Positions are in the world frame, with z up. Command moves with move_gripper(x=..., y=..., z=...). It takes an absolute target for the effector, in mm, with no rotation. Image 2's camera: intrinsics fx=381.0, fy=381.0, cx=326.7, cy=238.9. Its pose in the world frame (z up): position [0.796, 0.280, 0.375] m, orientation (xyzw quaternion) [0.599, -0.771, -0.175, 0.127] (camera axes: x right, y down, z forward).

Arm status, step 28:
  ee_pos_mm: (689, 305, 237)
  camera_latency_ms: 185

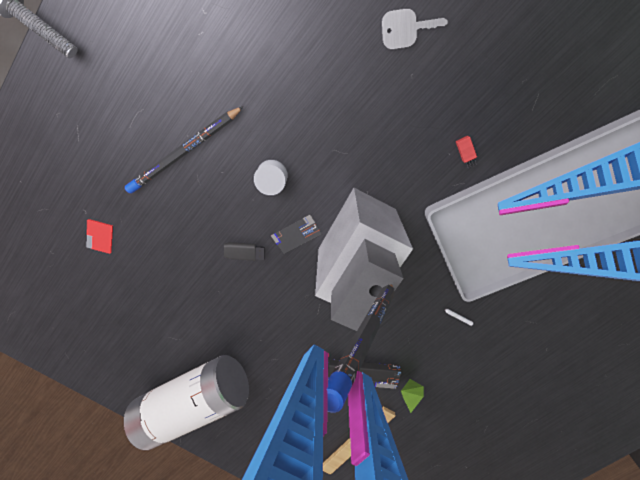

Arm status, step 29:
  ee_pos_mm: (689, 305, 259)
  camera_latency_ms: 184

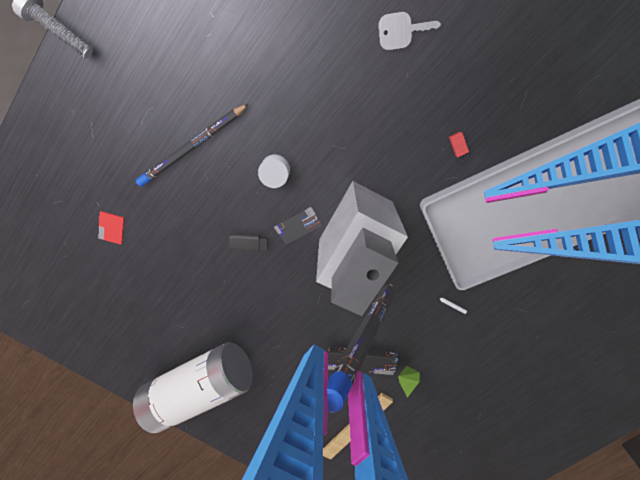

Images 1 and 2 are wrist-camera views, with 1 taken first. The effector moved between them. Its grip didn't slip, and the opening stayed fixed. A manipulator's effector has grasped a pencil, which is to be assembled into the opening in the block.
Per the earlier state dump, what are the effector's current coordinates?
(689, 305, 259)

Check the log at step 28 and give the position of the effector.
(689, 305, 237)

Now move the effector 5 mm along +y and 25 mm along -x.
move_gripper(x=664, y=310, z=259)
